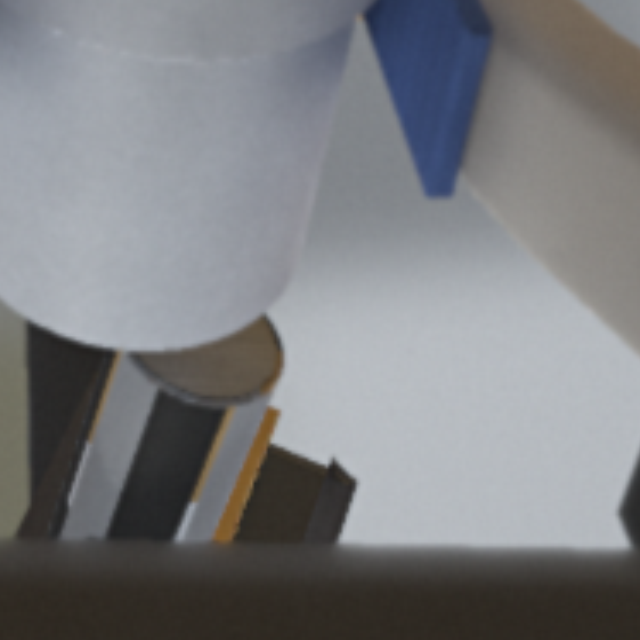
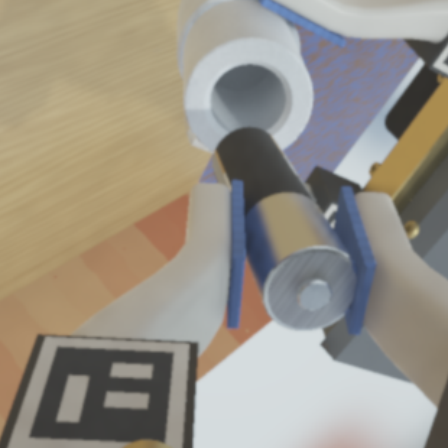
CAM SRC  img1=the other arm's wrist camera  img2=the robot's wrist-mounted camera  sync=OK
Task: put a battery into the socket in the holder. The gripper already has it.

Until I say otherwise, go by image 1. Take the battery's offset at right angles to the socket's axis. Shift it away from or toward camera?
Away
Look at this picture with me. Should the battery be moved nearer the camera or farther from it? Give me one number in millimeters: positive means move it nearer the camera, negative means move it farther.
-1.0 mm
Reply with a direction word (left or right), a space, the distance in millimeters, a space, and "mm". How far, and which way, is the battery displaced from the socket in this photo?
right 7.4 mm
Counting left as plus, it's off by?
-7.4 mm
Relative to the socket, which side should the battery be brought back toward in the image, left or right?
Left
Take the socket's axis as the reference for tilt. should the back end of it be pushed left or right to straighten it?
right
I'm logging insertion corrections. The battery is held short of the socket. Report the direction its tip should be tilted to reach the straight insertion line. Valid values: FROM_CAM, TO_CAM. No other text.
TO_CAM
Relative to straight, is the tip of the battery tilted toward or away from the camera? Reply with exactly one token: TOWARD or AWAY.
AWAY
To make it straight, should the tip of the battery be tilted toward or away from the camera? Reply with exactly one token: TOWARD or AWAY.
TOWARD
